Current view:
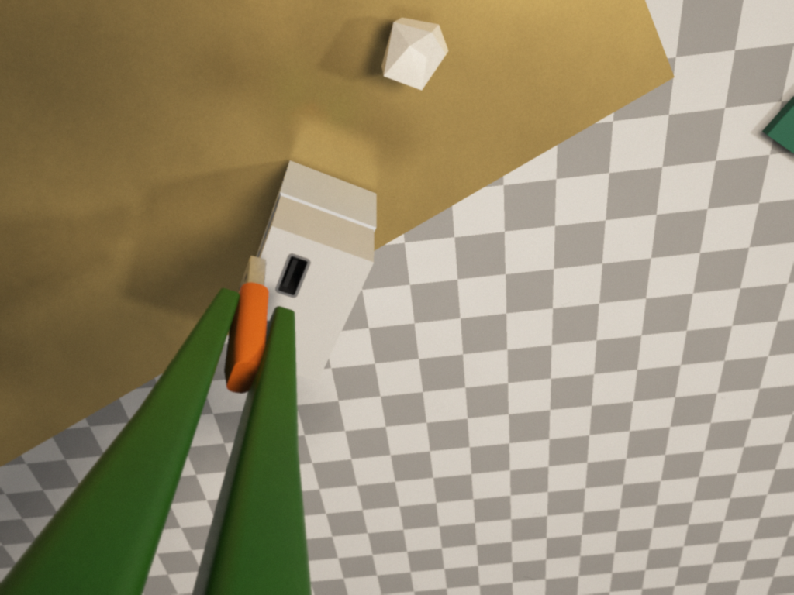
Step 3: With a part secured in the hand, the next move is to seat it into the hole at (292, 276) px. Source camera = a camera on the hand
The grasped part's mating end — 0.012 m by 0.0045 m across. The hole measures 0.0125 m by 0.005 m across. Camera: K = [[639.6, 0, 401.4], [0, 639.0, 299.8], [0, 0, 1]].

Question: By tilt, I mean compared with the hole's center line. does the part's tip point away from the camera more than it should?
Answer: no

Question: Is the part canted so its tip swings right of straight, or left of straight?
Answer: Left

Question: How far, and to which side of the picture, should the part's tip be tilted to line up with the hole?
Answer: 7° to the right

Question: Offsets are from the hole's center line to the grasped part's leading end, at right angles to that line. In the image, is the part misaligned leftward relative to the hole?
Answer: Yes

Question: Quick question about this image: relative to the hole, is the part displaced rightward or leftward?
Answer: It's displaced leftward.

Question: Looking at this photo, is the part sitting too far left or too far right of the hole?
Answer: It's sitting too far left.
